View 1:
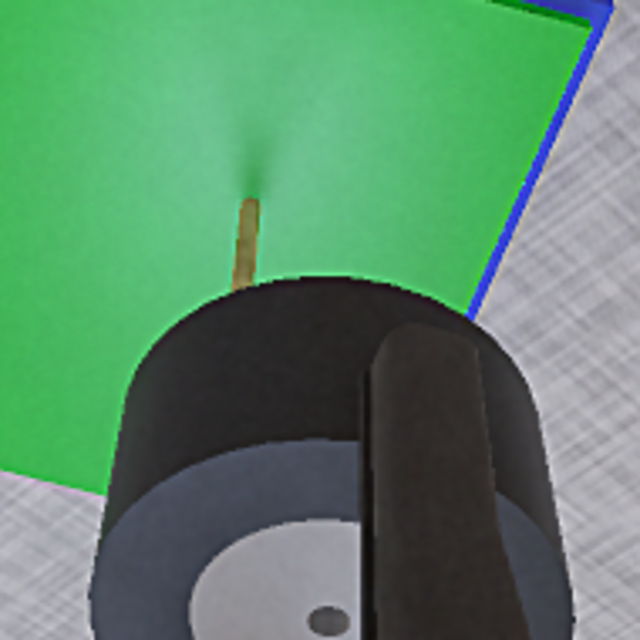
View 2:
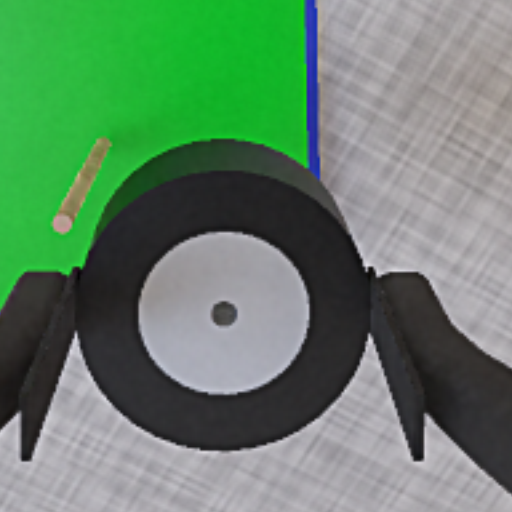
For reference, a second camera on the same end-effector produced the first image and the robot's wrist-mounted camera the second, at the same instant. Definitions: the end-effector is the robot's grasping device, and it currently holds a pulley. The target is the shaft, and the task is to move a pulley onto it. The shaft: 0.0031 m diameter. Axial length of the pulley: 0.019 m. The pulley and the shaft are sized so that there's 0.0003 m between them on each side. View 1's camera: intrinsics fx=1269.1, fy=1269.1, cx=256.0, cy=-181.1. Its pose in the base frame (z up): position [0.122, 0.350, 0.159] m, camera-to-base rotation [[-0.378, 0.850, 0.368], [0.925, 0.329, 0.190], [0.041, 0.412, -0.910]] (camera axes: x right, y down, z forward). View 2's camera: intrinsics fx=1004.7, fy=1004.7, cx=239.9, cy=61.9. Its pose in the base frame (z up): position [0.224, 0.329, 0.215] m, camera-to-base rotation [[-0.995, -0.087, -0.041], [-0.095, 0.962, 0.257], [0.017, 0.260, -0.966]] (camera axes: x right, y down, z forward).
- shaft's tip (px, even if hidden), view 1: [217, 535]
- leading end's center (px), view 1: [329, 435]
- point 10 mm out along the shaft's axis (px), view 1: [208, 621]
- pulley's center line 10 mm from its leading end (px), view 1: [329, 525]
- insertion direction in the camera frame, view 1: [0.06, -0.39, 0.92]
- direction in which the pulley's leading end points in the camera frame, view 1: [0.05, -0.37, 0.93]
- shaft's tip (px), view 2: [62, 223]
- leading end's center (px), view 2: [221, 264]
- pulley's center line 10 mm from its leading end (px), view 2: [222, 288]
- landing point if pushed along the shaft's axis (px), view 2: [221, 250]
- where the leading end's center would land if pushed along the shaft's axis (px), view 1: [329, 381]
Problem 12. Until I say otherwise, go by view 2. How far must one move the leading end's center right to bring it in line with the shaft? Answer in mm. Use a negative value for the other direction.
-26.4
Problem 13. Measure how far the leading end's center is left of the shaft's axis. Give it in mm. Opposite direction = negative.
-26.4
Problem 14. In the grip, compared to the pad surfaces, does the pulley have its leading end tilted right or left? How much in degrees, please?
1° left
